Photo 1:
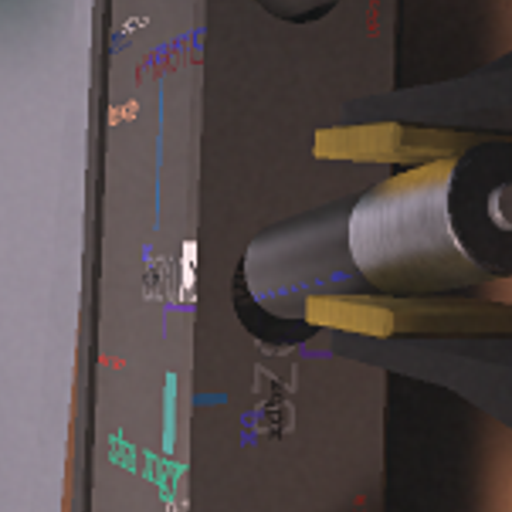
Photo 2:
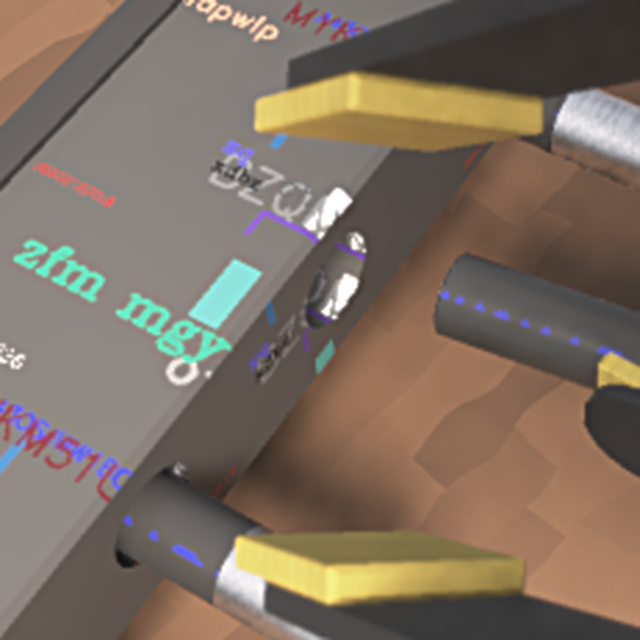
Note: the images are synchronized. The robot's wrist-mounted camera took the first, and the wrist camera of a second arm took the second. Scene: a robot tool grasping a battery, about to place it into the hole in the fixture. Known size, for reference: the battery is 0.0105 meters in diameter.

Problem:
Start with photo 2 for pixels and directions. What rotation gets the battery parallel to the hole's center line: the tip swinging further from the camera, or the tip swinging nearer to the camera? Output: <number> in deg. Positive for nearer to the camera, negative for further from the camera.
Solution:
-2.8

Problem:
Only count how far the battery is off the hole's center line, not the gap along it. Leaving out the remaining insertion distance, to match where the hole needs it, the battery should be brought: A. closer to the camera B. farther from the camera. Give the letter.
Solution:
B

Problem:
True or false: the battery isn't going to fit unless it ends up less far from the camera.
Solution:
False

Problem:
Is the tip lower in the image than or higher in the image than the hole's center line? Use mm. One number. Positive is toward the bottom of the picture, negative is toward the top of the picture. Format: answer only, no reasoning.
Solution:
-4.9

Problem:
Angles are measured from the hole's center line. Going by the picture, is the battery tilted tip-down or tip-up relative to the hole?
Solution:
tip-down
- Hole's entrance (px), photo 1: [285, 289]
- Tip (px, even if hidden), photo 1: [290, 269]
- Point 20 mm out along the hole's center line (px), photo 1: [357, 293]
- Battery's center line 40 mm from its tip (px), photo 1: [480, 215]
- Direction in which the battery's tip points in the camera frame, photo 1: [-0.49, 0.16, 0.86]
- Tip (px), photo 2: [450, 292]
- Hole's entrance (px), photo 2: [336, 281]
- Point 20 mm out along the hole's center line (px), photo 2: [471, 347]
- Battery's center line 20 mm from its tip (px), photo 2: [604, 347]
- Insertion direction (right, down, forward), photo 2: [-0.85, -0.41, 0.33]
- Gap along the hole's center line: 15.8 mm
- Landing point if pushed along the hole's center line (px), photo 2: [341, 240]
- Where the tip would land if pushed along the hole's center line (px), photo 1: [238, 268]

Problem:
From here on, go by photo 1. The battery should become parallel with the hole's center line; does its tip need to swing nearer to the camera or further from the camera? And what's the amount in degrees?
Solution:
Nearer, 0.6°
